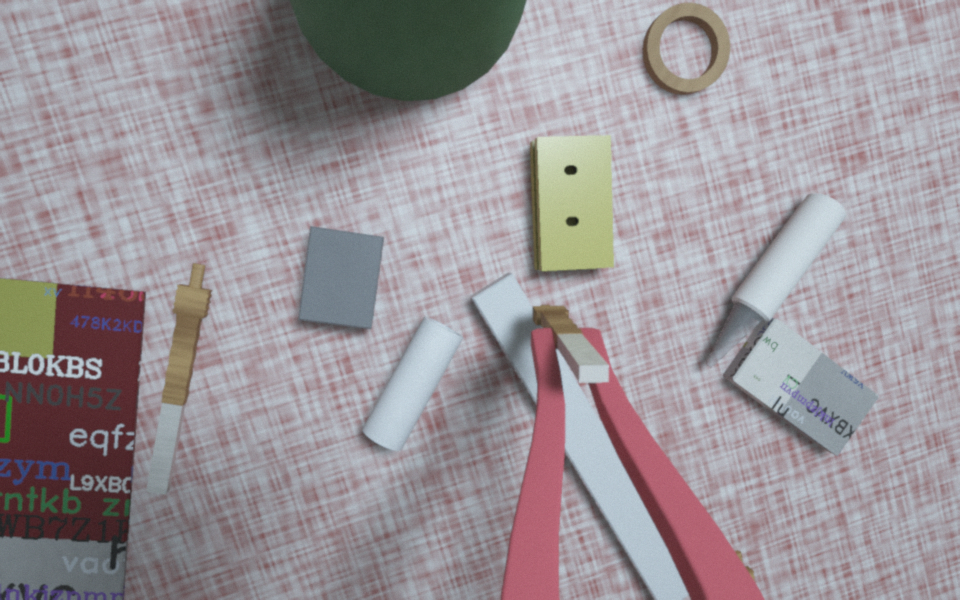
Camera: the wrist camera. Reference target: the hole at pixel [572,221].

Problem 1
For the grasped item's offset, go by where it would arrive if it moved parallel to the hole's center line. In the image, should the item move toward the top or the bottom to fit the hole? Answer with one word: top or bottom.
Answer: top
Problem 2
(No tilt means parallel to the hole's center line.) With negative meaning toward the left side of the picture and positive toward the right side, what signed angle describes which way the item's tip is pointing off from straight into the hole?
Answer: +5°
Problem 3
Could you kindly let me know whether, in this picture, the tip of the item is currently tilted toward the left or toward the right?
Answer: The tip is tilted toward the right.
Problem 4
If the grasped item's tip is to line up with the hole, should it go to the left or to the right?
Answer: Right
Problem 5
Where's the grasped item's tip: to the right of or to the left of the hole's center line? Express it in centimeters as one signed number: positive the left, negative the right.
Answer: +1.0
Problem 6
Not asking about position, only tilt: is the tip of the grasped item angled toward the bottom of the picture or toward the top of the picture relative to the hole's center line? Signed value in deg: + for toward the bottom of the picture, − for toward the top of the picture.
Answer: -4
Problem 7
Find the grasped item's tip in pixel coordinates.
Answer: (544, 308)
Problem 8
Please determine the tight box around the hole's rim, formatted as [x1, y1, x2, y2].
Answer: [565, 216, 579, 226]
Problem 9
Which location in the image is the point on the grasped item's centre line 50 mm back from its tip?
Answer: (571, 343)
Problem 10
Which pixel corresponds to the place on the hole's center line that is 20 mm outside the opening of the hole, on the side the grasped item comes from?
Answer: (589, 219)
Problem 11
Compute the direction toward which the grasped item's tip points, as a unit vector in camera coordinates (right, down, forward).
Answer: [-0.03, -0.16, 0.99]
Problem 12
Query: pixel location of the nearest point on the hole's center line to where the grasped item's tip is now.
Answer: (574, 221)
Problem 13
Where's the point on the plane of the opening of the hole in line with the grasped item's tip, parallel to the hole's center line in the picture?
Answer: (542, 307)
